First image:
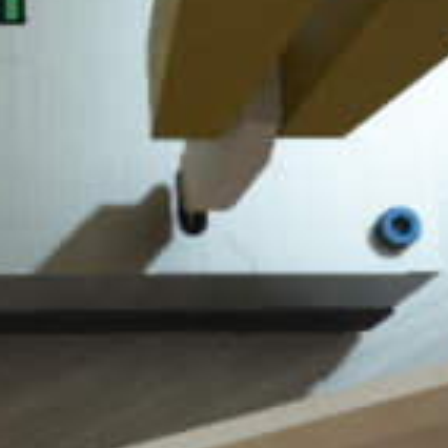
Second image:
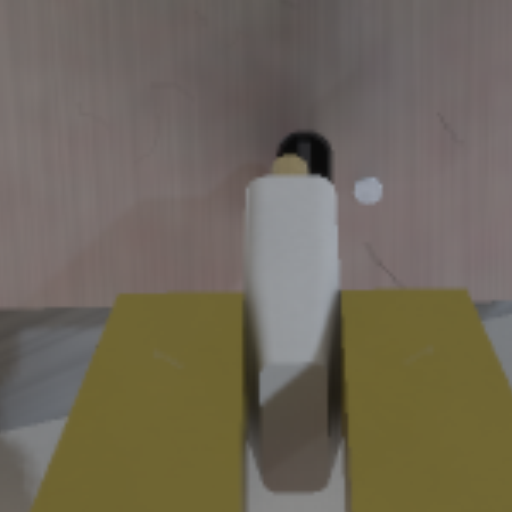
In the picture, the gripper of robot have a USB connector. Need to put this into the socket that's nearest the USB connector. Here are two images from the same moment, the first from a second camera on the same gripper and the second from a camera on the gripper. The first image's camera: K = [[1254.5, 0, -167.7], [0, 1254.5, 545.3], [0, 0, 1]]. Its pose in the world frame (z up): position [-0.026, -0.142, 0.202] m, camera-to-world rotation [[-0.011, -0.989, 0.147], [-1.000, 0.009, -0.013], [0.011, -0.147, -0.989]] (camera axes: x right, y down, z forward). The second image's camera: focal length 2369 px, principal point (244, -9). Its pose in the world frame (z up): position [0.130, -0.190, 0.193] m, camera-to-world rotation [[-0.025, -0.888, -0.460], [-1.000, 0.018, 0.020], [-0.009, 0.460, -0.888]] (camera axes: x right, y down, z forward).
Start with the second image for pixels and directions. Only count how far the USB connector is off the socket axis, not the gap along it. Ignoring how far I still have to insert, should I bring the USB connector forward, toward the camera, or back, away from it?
I should bring it back.
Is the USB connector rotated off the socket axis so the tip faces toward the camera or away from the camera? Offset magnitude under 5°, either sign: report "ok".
ok
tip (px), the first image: (190, 182)
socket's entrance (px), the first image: (191, 200)
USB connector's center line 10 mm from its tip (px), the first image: (216, 144)
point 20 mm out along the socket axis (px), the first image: (244, 124)
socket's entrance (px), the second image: (305, 189)
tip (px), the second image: (290, 204)
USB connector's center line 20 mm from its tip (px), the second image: (293, 380)
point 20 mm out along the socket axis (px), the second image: (309, 360)
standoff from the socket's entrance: 3.3 mm
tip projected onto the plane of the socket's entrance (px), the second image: (290, 179)
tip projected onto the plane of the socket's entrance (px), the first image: (183, 193)
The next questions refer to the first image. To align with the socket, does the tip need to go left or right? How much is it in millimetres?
right, 1.1 mm
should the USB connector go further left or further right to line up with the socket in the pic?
further right
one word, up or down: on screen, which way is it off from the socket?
up
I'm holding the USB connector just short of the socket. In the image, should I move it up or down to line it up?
down
